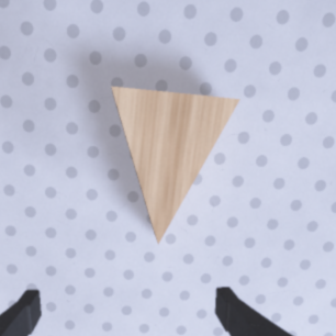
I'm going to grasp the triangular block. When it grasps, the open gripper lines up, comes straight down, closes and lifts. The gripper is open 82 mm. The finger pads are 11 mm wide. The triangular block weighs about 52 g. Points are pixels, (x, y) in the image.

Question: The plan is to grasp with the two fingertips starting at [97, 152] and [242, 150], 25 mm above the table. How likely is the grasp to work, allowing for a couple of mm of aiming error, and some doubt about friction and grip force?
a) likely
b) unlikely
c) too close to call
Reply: a
